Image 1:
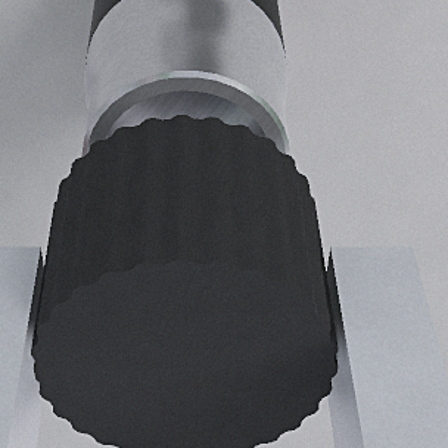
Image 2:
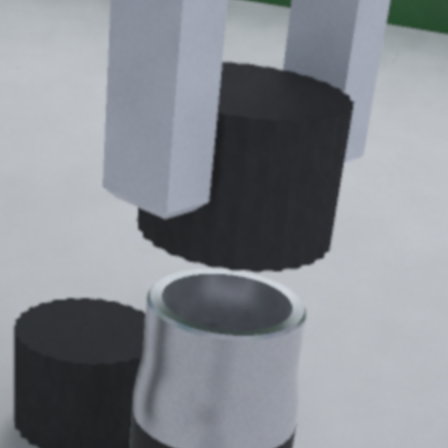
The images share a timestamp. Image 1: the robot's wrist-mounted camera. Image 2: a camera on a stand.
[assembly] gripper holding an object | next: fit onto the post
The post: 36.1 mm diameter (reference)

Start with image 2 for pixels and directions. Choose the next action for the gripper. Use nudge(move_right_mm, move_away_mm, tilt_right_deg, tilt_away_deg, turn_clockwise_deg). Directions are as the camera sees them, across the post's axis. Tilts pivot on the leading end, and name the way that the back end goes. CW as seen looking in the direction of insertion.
nudge(0.2, 0.1, 0, 0, 0)
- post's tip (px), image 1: [186, 165]
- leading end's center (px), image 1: [184, 226]
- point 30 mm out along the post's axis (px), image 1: [186, 286]
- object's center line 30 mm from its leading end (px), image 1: [184, 368]
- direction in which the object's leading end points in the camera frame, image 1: [0.00, -0.73, 0.69]
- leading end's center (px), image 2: [234, 232]
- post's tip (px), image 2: [227, 300]
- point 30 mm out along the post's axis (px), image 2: [242, 170]
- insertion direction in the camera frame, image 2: [-0.12, 0.84, 0.53]
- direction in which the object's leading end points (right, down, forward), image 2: [-0.13, 0.84, 0.53]
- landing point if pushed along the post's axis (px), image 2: [226, 300]
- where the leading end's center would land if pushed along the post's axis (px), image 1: [184, 165]
